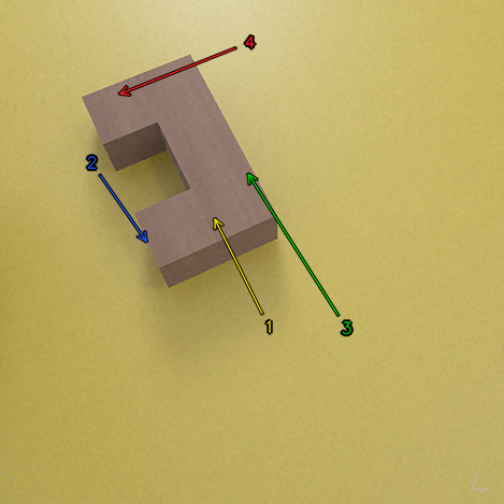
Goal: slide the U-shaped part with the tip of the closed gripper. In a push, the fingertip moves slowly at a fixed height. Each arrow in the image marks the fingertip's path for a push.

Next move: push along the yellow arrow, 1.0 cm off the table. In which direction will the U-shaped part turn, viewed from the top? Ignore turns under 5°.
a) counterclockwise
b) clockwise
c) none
c
